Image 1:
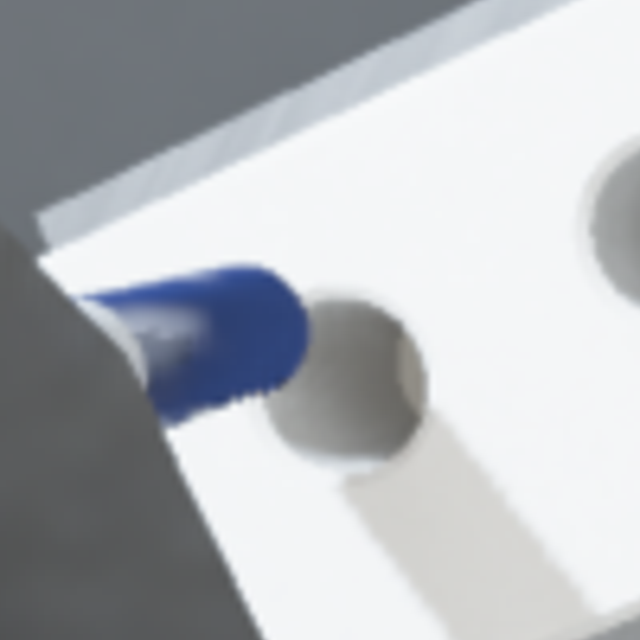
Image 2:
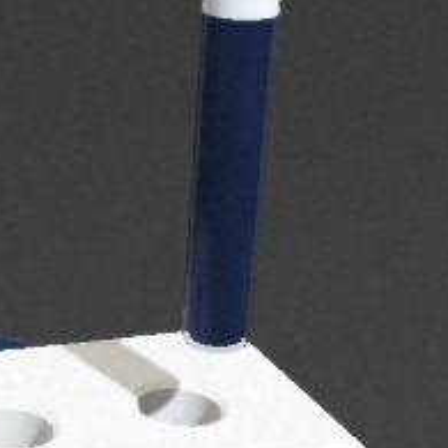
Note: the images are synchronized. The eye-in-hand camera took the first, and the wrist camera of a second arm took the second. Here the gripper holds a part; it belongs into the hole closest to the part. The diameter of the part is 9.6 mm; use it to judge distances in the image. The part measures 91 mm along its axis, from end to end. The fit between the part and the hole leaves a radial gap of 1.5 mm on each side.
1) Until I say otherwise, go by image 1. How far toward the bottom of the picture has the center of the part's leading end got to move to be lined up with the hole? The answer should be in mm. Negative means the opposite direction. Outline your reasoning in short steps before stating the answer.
Tip at [245, 329], hole at [340, 385]
Gap along the axis ≈ 12.4 mm
Pushed straight in, it lands at [295, 323]
Its miss has a component of 67.6 px toward the top of the picture
Scale that way ≈ 14.04 px/mm
Offset = 67.6 / 14.04 = 4.8 mm
=> 4.8

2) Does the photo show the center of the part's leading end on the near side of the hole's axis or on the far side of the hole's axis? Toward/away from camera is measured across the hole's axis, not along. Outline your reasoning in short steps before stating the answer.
Image 1: tip at [245, 329], hole at [340, 385]
Image 2: tip at [215, 341], hole at [179, 402]
Let g be the gap along the axis, d the offset away from image 1's camera, and s the offset downward in image 1
s ≈ -4.8 mm
In image 1 it looks 5.7 mm out along the axis: 0.27 g + 0.96 d + 0.03 s = 5.7
In image 2 it looks 9.1 mm out along the axis: 0.89 g + 0.11 d + 0.45 s = 9.1
Solving: g = 12.3 mm, d = 2.6 mm
=> Far side

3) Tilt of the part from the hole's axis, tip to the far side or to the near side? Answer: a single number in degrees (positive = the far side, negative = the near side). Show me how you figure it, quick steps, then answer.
If it were straight, the part would be seen about 17° from end-on
It's seen about 14° from end-on
Its rear end leans 17 - 14 = 3° to the near side, so its tip points to the far side
=> 3
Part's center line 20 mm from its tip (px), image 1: [173, 349]
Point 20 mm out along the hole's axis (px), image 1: [260, 399]
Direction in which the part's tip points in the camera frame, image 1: [0.25, 0.02, 0.97]
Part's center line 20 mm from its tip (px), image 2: [225, 204]
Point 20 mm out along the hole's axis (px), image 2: [197, 277]
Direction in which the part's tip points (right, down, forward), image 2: [0.00, 0.88, 0.48]
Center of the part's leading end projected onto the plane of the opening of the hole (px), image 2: [203, 418]

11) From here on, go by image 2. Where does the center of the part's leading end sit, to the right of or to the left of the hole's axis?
Right

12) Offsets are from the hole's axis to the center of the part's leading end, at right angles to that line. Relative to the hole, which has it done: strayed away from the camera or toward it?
toward
